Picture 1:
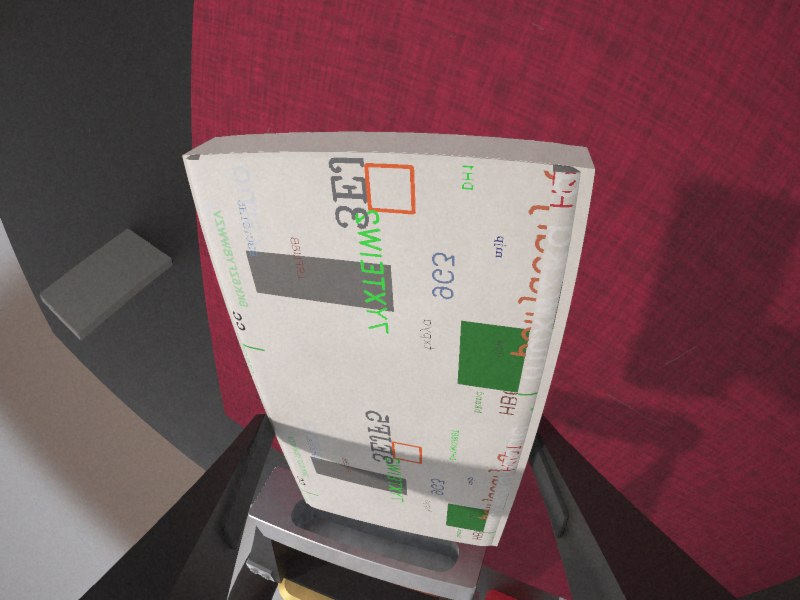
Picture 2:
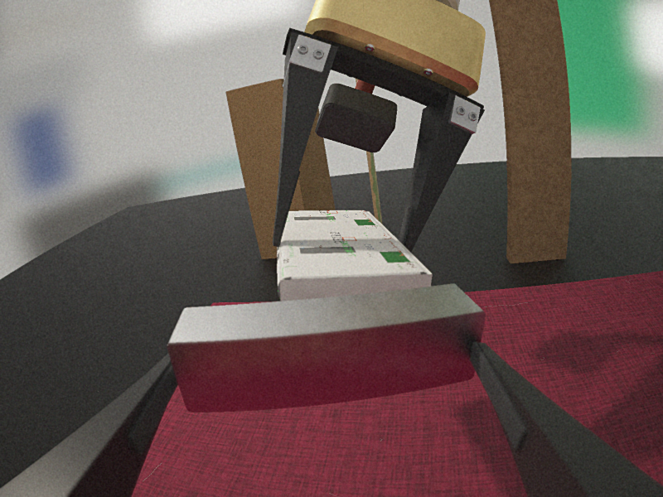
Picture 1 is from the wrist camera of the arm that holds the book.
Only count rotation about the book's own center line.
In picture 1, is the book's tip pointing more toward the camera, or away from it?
away

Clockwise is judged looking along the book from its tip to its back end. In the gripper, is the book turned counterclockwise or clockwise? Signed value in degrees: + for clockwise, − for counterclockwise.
-17

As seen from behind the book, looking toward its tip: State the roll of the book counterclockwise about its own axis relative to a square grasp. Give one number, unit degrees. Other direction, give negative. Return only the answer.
-17

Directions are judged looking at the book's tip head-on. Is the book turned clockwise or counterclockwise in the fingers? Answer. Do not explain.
counterclockwise
